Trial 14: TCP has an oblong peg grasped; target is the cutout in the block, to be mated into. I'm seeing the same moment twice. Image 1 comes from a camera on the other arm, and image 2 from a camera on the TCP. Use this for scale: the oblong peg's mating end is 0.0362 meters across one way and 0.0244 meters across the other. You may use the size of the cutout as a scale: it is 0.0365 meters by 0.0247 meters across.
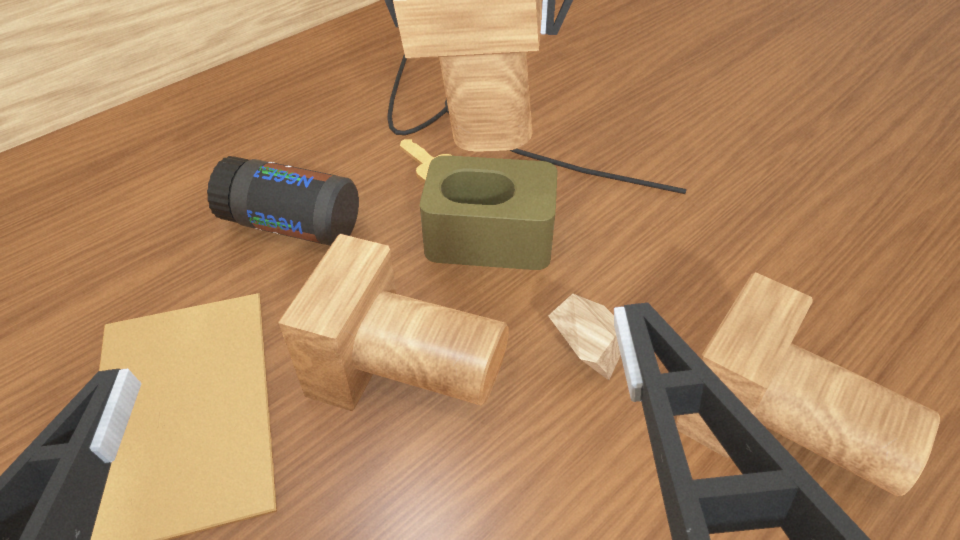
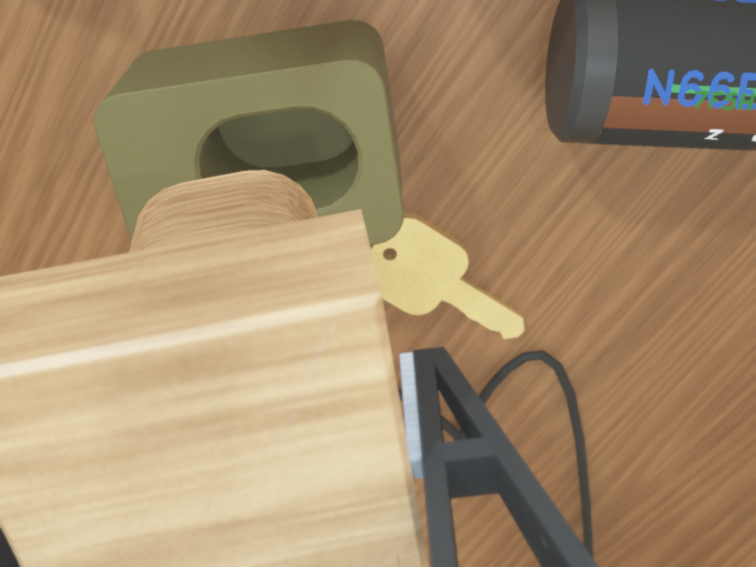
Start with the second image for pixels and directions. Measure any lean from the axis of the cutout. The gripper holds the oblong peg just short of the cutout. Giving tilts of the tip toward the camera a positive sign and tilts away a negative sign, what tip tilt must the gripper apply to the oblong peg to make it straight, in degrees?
+3°
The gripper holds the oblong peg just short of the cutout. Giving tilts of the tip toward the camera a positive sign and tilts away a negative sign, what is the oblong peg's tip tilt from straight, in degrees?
-3°
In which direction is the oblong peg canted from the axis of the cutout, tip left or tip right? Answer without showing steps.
Left
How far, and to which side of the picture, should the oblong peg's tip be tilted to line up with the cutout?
6° to the right
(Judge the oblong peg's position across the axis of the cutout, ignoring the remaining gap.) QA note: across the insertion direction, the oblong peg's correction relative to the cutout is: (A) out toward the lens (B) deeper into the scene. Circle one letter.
A
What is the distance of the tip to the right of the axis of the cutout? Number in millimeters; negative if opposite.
-6.6
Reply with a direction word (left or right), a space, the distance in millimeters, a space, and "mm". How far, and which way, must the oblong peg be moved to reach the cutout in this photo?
right 6.6 mm
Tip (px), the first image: [493, 136]
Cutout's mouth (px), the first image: [477, 186]
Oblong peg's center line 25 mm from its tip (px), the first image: [486, 88]
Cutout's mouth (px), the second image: [278, 166]
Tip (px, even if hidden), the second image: [228, 230]
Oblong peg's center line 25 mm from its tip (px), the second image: [224, 293]
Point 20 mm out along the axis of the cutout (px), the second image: [269, 204]
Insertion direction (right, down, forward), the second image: [0.00, -0.51, 0.86]
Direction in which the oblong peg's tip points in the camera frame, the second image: [-0.11, -0.49, 0.87]
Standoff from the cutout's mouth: 30.2 mm
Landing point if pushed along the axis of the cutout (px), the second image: [246, 170]
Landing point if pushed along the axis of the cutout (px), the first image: [492, 187]
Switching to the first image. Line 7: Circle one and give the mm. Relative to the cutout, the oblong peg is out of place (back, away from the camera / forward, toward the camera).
Forward, toward the camera, 0.8 mm
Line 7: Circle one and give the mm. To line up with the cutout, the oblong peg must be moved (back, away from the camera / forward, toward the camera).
Back, away from the camera, 0.8 mm
